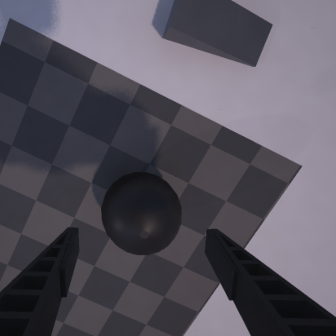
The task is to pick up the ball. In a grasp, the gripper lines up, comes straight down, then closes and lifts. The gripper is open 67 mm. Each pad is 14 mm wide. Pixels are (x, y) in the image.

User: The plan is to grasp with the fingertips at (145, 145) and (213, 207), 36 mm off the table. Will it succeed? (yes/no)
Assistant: no
